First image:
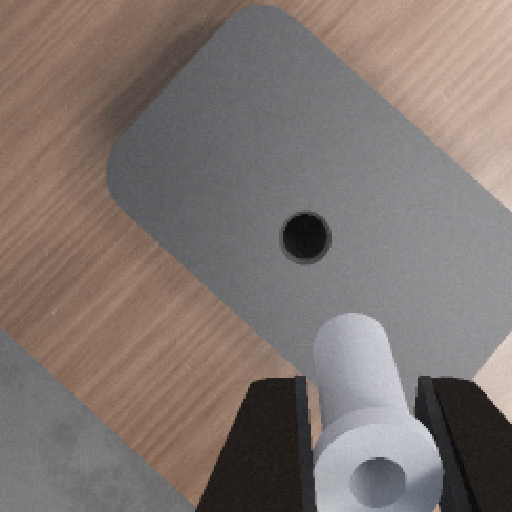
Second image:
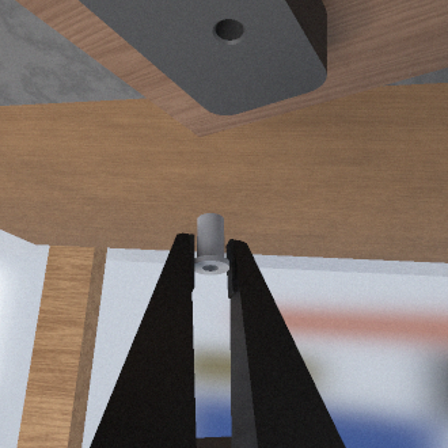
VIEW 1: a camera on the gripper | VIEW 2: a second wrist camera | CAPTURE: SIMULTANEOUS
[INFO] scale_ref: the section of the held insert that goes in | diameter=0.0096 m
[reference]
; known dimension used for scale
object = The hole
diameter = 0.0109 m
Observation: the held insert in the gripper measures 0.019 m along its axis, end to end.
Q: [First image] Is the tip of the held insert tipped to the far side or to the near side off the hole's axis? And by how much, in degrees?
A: Near side, 12.5°
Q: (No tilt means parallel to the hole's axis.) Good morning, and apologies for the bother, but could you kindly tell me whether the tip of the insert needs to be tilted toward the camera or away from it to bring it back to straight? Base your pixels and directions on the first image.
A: Away
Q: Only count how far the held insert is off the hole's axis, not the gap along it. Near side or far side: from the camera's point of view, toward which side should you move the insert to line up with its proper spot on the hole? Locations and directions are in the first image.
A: Far side
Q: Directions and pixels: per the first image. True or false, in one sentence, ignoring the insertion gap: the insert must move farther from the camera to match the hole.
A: True, it must move farther from the camera.
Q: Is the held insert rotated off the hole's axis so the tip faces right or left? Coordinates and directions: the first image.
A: Right
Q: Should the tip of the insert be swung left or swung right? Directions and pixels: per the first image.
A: It should be swung left.
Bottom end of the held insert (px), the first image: [351, 347]
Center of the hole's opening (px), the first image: [305, 238]
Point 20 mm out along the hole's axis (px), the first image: [312, 265]
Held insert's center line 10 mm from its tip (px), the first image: [363, 410]
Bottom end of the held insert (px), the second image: [210, 219]
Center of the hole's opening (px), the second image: [229, 32]
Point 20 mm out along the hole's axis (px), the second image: [226, 78]
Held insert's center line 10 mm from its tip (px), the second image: [210, 244]
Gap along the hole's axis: 73 mm
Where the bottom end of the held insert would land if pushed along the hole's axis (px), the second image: [222, 45]
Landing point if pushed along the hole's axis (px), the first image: [307, 206]
